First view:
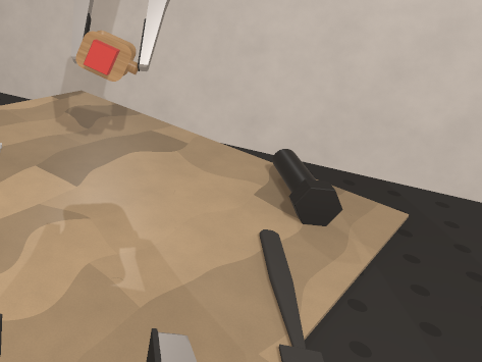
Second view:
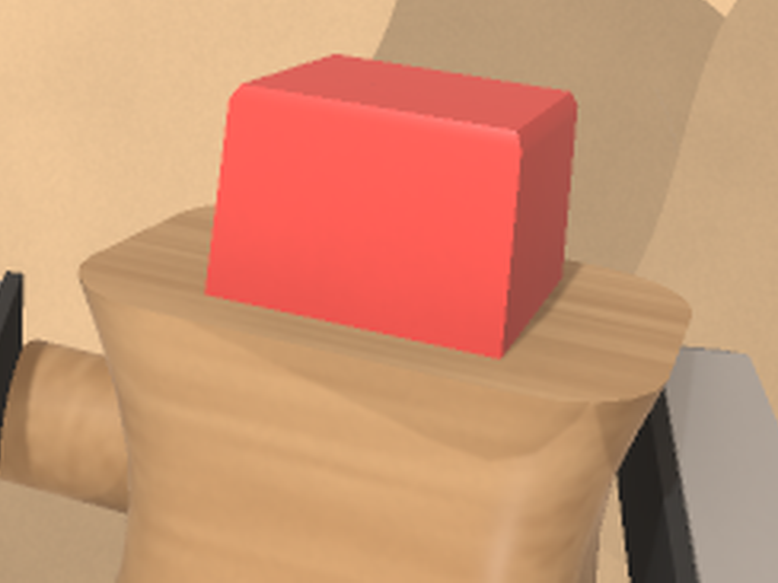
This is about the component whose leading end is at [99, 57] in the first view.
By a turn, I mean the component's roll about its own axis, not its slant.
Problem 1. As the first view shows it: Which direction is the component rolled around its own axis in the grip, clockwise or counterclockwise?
Clockwise
